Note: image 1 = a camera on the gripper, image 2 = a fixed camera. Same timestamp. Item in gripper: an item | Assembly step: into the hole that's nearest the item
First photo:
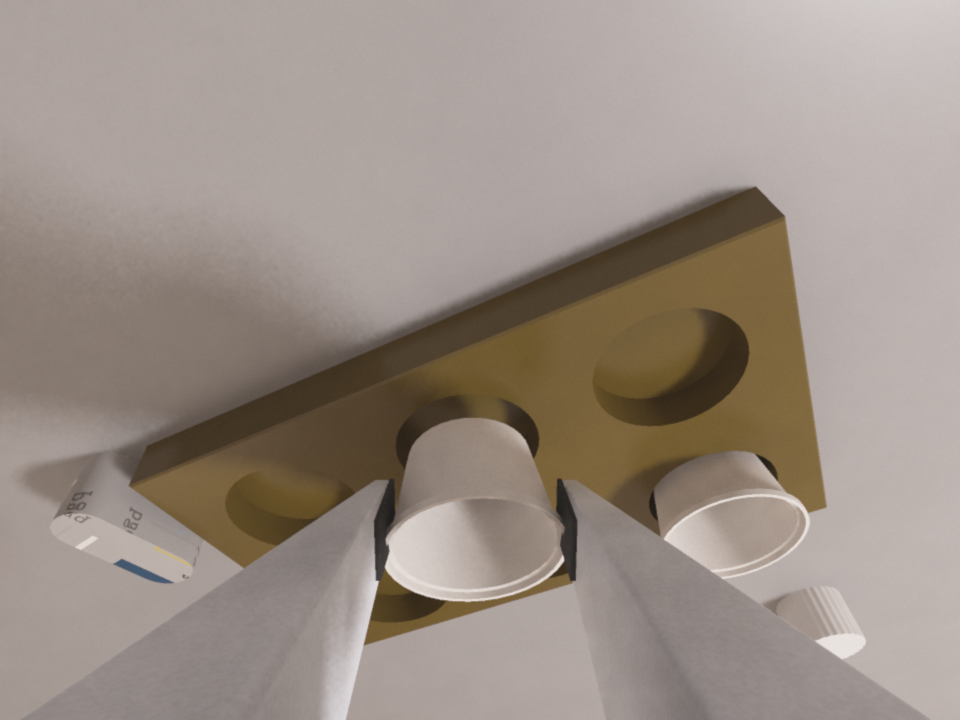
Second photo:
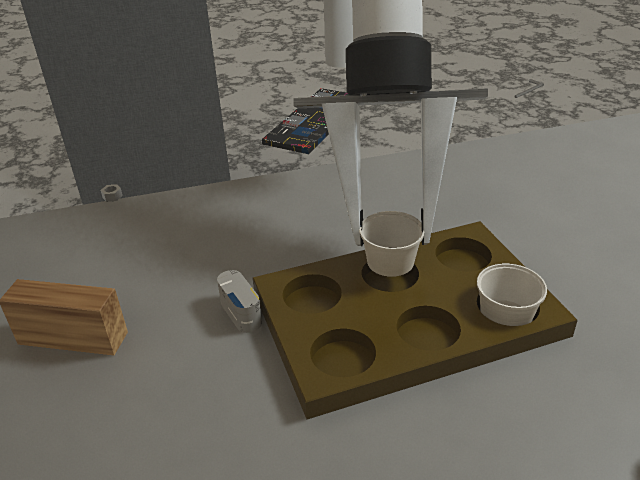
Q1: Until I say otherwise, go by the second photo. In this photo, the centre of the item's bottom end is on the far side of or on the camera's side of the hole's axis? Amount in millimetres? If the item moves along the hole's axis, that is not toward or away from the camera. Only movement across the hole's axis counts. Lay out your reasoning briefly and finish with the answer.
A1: The second photo: leading end at [390, 261], hole at [390, 272]
The first photo: leading end at [469, 460], hole at [467, 446]
Let g be the gap along the axis, d the offset away from the second photo's camera, and s the offset to the right in the second photo
s ≈ -0.1 mm
In the second photo it looks 8.3 mm out along the axis: 0.77 g + 0.64 d = 8.3
In the first photo it looks 3.8 mm out along the axis: 0.75 g - 0.67 d + 0.04 s = 3.8
Solving: g = 8.0 mm, d = 3.3 mm
So: far side, 3.3 mm

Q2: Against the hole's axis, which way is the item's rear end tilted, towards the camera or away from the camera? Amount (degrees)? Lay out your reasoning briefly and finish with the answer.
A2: If it were straight, the item would be seen about 51° from end-on
It's seen about 51° from end-on
Its rear end leans 51 - 51 = 0°
So: 0 deg
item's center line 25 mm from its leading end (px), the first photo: [475, 538]
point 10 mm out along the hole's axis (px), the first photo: [469, 473]
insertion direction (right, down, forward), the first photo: [-0.06, -0.64, 0.77]
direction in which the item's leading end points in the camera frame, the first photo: [-0.06, -0.64, 0.76]
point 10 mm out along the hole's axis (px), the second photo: [390, 262]
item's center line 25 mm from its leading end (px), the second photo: [391, 234]
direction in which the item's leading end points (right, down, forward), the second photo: [0.03, 0.80, 0.60]
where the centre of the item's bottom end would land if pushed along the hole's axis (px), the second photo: [390, 270]
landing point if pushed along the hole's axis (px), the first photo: [467, 438]
